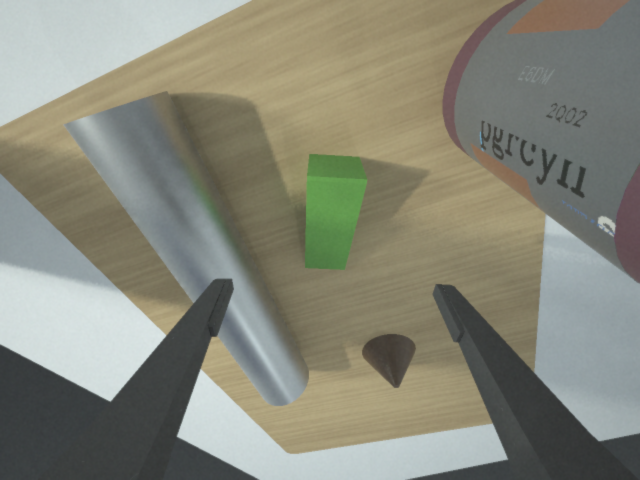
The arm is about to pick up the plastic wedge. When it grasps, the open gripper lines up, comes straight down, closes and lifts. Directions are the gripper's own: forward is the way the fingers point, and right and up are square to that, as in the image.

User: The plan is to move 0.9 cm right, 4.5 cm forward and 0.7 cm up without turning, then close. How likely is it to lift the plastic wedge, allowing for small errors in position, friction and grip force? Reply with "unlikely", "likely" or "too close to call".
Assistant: too close to call

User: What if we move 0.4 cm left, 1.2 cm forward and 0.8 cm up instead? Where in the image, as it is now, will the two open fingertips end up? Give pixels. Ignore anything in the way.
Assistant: (227, 248) and (419, 253)

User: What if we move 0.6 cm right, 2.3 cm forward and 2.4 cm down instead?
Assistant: (263, 289) and (419, 293)

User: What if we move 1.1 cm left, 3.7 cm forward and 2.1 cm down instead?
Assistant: (235, 265) and (381, 269)

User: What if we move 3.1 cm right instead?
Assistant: (313, 285) and (511, 290)
